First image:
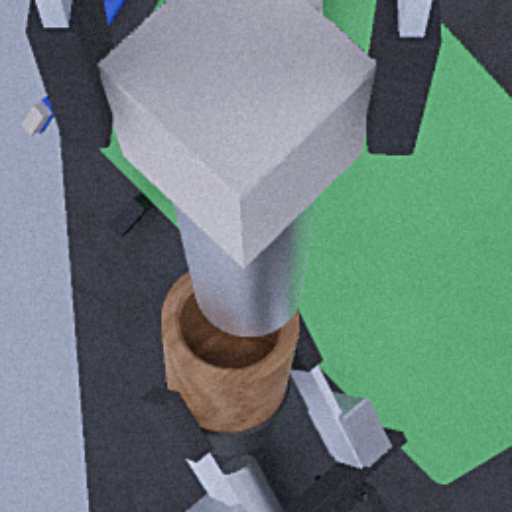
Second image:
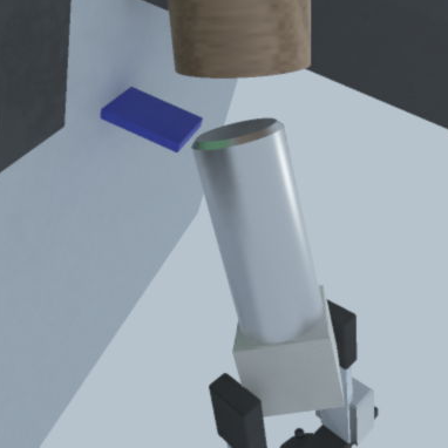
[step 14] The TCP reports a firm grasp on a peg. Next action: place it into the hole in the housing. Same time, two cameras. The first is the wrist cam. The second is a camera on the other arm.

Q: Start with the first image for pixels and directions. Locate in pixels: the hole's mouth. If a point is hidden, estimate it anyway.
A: (230, 320)
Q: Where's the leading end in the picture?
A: (249, 286)
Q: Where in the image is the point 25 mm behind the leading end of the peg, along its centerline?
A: (247, 251)
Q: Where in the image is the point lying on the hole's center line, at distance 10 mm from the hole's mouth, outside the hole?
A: (231, 303)
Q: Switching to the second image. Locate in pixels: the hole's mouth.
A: (242, 65)
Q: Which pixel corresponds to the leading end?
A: (236, 129)
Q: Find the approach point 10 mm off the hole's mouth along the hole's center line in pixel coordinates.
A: (244, 96)
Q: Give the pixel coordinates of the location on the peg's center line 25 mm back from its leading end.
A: (253, 198)
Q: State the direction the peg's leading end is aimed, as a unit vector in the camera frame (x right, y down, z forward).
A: [-0.22, -0.94, -0.26]
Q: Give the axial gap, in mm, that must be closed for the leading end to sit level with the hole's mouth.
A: 20 mm
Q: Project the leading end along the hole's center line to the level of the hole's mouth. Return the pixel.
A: (232, 68)
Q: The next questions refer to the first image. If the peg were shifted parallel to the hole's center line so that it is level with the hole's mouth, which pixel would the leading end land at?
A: (245, 321)
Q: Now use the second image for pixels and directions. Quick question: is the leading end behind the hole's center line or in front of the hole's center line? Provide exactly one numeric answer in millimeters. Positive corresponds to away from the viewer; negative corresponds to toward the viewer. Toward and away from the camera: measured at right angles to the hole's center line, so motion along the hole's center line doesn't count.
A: -3
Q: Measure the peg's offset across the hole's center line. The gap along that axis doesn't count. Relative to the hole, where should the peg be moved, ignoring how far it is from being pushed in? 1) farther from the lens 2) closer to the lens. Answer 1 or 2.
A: 1
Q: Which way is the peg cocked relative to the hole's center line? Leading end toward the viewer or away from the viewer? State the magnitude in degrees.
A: away, 6°
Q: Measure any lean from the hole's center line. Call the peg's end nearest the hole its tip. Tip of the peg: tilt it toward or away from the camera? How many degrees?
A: Toward, 6°
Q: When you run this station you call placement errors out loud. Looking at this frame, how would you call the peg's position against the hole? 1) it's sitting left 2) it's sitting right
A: 1
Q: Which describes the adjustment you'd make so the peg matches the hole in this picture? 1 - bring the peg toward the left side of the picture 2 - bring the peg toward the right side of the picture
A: 2
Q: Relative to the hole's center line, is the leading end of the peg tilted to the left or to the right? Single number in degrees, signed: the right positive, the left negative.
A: -10
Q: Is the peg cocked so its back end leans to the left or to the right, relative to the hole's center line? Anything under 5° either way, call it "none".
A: right
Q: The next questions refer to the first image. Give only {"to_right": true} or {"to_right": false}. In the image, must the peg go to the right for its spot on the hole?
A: {"to_right": false}
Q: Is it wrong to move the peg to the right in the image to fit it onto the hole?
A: Yes
